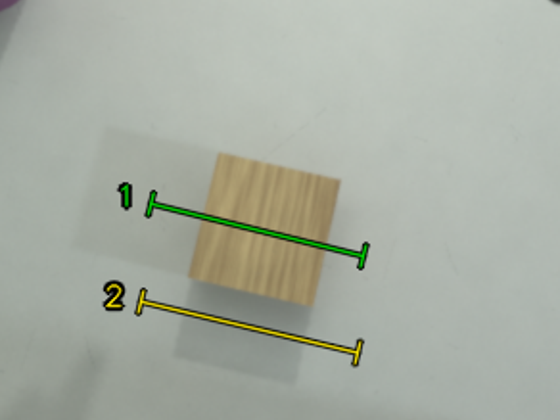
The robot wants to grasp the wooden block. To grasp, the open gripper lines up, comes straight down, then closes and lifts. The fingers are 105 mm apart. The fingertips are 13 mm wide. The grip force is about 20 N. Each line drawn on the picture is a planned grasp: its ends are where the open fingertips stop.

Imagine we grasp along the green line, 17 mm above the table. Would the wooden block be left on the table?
No
